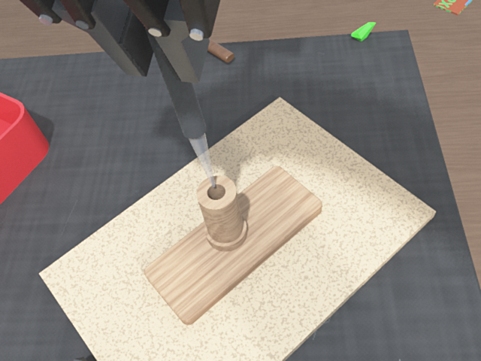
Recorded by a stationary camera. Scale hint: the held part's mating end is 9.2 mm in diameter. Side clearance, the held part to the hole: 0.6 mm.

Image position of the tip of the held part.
[213, 185]
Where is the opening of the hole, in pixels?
[216, 192]
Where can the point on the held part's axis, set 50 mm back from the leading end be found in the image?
[190, 116]
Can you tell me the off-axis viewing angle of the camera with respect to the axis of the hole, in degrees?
34 degrees
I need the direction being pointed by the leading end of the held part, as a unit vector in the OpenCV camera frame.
[0.19, 0.68, 0.70]
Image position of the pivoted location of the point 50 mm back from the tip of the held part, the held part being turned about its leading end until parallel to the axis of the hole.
[198, 128]
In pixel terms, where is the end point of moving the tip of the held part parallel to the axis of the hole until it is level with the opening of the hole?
[213, 186]
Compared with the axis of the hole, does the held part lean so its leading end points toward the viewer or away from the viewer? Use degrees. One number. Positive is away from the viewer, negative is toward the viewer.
-11
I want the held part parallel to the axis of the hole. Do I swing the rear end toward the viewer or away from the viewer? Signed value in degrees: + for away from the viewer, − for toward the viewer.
-11
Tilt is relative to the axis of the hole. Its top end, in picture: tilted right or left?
left
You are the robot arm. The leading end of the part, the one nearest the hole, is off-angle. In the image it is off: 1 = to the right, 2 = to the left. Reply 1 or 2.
1
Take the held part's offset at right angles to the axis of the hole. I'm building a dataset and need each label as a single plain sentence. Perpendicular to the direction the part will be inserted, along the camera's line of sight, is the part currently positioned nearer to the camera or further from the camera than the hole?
It is positioned further from the camera.
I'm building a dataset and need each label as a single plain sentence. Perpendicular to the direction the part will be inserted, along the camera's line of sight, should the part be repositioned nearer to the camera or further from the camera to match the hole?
It should be repositioned nearer to the camera.
